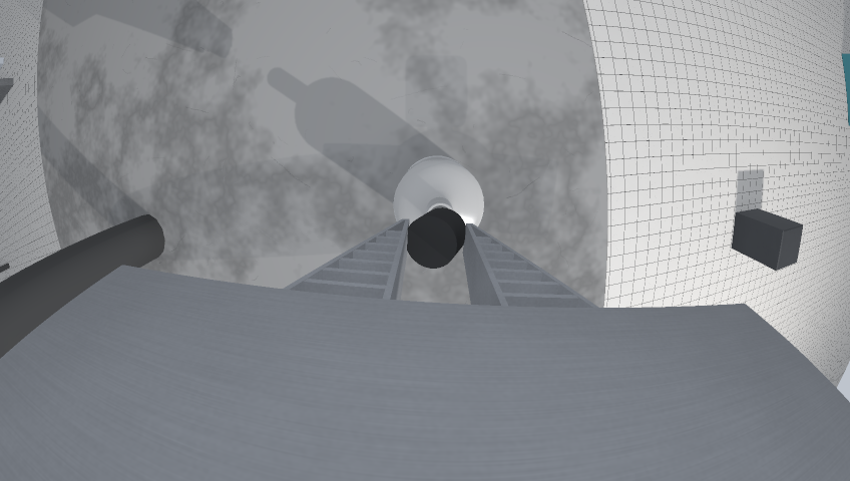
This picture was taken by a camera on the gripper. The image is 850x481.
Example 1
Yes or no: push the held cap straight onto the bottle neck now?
No. Tilt the held cap's back end 18.7° right, pivoting on its leading end. Then guide it straight on.
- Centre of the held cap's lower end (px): (443, 231)
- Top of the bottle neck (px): (440, 217)
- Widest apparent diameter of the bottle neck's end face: 29 px
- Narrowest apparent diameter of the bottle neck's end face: 28 px
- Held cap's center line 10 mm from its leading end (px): (436, 237)
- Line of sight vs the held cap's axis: 22.2°
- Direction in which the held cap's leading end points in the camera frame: [0.33, -0.27, 0.90]
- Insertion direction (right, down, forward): [0.01, -0.30, 0.96]
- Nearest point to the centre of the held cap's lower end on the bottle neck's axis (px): (442, 232)
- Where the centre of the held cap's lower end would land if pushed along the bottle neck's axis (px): (441, 216)
